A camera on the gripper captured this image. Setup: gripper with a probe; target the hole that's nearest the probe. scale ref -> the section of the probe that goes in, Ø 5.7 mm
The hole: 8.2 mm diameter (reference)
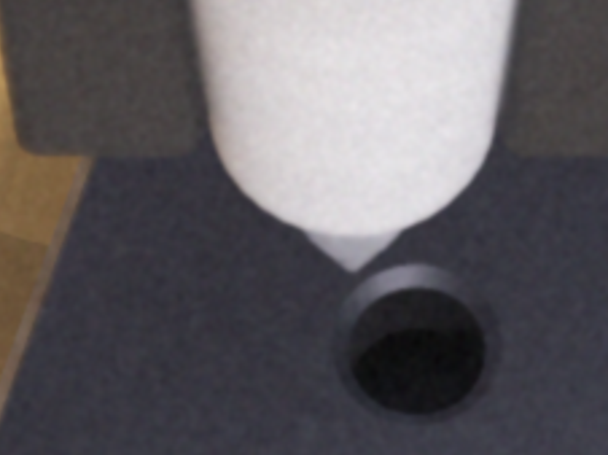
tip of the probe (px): (352, 263)
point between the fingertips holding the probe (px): (352, 93)
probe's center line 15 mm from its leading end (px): (352, 155)
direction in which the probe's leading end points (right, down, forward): [0.00, 0.37, 0.93]
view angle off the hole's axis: 22 degrees
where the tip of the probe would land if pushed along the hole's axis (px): (355, 321)
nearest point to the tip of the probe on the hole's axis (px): (417, 287)
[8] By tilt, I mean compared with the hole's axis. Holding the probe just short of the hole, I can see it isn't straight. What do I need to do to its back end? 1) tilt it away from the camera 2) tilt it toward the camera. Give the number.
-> 1
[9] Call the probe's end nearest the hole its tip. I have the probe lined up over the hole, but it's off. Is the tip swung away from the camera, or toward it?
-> Away from the camera.
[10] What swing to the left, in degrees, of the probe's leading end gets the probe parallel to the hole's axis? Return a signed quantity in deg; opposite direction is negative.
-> -1
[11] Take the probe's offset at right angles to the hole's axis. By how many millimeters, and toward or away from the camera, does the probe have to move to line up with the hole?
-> 1.5 mm toward the camera.
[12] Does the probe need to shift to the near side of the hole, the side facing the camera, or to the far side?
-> near
